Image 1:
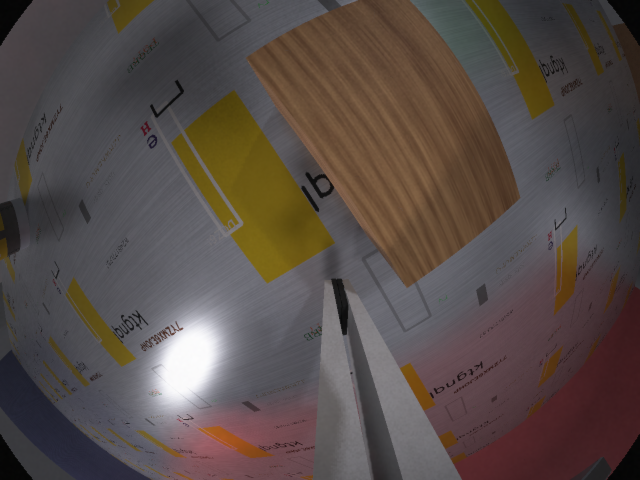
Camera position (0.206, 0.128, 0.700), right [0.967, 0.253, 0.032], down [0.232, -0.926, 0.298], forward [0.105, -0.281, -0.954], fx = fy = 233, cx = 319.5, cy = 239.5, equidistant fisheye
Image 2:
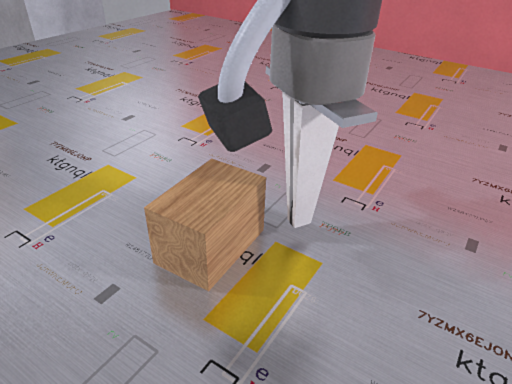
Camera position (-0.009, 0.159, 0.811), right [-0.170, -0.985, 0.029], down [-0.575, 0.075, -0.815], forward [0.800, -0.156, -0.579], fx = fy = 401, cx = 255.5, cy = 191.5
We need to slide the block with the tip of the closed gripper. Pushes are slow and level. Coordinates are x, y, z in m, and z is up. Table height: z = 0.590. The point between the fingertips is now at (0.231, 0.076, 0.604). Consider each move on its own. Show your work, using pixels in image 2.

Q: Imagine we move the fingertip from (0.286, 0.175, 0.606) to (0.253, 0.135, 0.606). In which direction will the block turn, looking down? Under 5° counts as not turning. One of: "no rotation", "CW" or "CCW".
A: Center of mass: (210, 219)
Path: (174, 190) to (223, 210)
Looking along the push, its line passes 0.027 m left of the center of mass.
Pushing on the left turns it clockwise.
Answer: CW

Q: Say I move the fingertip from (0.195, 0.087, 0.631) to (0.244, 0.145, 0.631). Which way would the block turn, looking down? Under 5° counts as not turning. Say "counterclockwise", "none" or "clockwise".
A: Center of mass: (210, 219)
Path: (301, 226) to (211, 192)
Looking along the push, its line passes 0.014 m right of the center of mass.
Pushing on the right turns it counterclockwise.
Answer: counterclockwise

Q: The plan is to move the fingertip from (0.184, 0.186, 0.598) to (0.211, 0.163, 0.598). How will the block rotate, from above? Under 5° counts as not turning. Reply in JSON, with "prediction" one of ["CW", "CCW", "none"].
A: Center of mass: (210, 219)
Path: (160, 286) to (192, 255)
The line of the push goes through the center of mass.
That leaves almost no lever to turn it.
Answer: {"prediction": "none"}

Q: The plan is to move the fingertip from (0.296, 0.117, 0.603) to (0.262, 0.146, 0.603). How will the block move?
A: Center of mass: (210, 219)
Path: (238, 182) to (210, 207)
Looking along the push, its line passes 0.020 m right of the center of mass.
Pushing on the right turns it counterclockwise.
Answer: It slides, and turns counterclockwise by about 15° (seen from above).

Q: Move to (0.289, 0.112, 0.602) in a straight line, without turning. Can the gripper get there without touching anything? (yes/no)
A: Path of the gripper's tip: (299, 222) to (244, 186)
Height above the table: 0.014 m to 0.012 m
Nothing is in the way.
Answer: yes

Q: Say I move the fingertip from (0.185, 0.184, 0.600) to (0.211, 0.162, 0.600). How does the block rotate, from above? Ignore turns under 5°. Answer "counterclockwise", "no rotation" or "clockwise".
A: Center of mass: (210, 219)
Path: (163, 282) to (194, 252)
The line of the push goes through the center of mass.
That leaves almost no lever to turn it.
Answer: no rotation
